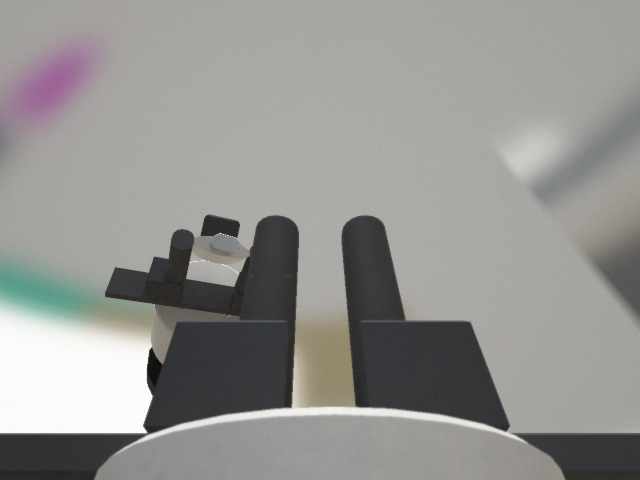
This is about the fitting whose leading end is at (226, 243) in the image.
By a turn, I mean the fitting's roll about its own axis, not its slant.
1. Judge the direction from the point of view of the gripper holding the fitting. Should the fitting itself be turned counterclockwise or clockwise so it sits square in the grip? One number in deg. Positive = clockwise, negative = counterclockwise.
4
